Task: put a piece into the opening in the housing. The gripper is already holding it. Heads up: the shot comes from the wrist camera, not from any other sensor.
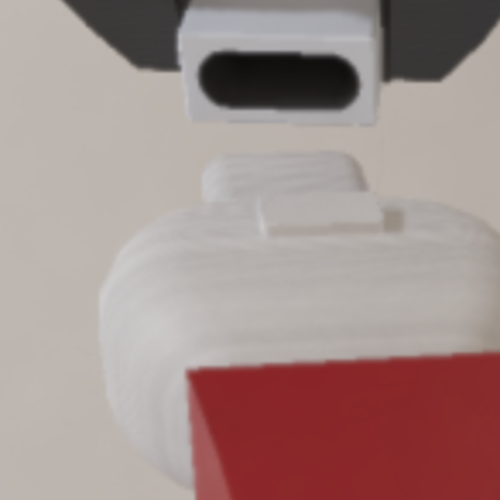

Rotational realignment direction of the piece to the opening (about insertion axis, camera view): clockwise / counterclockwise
counterclockwise

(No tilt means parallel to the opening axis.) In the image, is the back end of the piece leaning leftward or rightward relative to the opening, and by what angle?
Rightward, 12°

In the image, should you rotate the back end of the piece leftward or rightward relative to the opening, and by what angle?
Leftward, 12°

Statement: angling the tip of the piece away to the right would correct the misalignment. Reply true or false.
true

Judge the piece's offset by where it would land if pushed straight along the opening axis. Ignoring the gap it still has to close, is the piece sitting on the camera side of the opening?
No

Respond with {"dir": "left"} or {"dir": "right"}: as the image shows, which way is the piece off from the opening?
{"dir": "right"}
